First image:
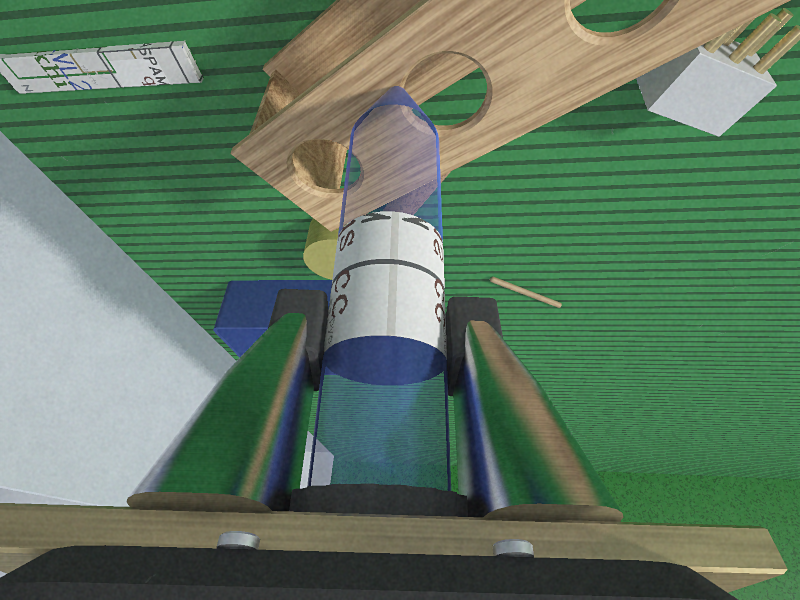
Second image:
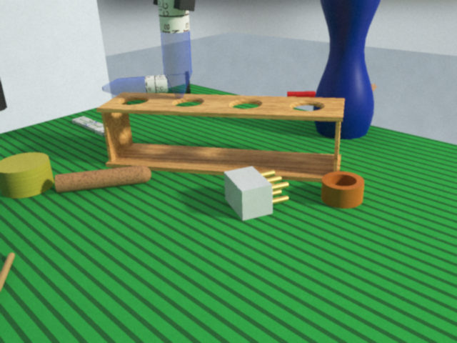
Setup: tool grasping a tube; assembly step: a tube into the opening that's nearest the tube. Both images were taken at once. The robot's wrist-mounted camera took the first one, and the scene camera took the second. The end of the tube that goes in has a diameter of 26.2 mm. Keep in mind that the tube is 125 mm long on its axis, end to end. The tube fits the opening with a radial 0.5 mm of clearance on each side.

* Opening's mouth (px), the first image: (445, 97)
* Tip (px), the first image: (396, 95)
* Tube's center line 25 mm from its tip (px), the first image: (394, 147)
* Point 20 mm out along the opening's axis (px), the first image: (444, 138)
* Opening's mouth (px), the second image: (188, 101)
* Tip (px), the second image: (179, 97)
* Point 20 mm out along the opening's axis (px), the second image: (186, 80)
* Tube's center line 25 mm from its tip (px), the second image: (177, 71)
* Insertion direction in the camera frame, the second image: [0.04, 0.90, 0.42]
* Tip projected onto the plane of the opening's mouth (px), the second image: (179, 98)
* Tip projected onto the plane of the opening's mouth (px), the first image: (397, 93)
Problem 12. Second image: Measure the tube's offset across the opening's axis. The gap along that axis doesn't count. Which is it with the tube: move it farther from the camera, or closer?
Move it closer to the camera, 14 mm.
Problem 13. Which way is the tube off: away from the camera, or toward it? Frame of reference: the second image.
away
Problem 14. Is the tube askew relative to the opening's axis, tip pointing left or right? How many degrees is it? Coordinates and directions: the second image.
1.1° left
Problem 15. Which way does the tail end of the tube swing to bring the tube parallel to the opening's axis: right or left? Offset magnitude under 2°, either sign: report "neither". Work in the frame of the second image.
neither
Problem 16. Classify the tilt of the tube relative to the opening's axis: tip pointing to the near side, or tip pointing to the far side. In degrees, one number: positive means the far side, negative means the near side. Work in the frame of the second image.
1.8
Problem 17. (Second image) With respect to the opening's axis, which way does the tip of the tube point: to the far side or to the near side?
Far side
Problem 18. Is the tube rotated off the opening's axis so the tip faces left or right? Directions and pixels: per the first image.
Left
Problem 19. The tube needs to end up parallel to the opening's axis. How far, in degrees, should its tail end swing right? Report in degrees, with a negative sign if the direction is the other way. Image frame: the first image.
-2.1
